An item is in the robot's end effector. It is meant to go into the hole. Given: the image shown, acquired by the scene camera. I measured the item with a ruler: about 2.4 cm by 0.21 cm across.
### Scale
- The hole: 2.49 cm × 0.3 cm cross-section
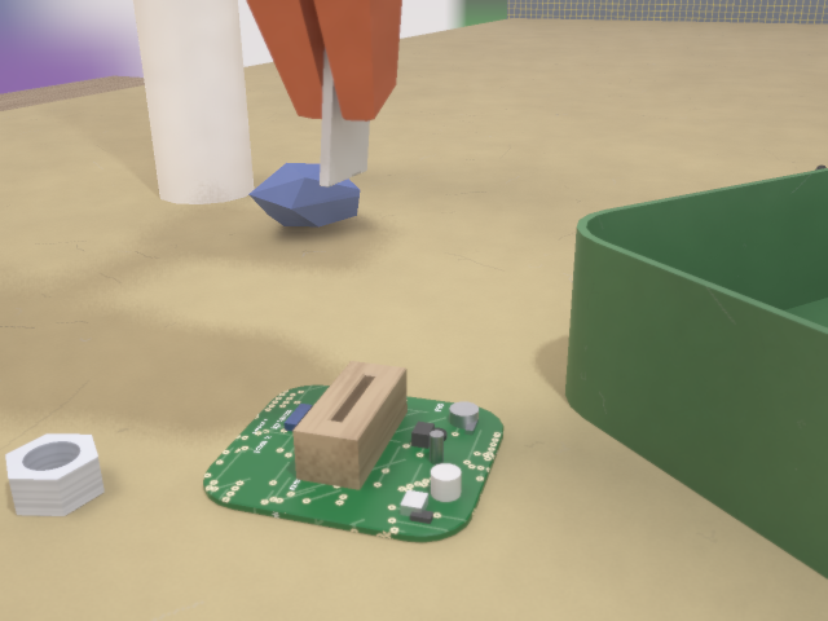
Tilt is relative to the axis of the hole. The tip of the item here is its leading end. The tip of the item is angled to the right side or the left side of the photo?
It is angled to the left side.
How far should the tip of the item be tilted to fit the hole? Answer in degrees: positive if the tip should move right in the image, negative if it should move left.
+5°
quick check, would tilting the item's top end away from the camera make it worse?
yes
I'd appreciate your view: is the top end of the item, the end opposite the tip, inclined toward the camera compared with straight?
No
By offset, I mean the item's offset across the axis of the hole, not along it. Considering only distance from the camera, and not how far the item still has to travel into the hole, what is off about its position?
It is too close to the camera
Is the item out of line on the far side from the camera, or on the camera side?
On the camera side, 1.2 mm.
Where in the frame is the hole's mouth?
(353, 396)
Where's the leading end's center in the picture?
(344, 178)
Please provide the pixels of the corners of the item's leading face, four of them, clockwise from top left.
(319, 186), (358, 170), (367, 171), (328, 187)
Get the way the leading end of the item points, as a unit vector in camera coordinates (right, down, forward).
[-0.07, 0.94, 0.32]
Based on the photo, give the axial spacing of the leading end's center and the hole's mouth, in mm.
55.7 mm
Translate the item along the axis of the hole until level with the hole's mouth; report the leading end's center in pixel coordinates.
(353, 398)
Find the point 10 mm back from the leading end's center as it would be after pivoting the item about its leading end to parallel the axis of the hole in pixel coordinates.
(342, 133)
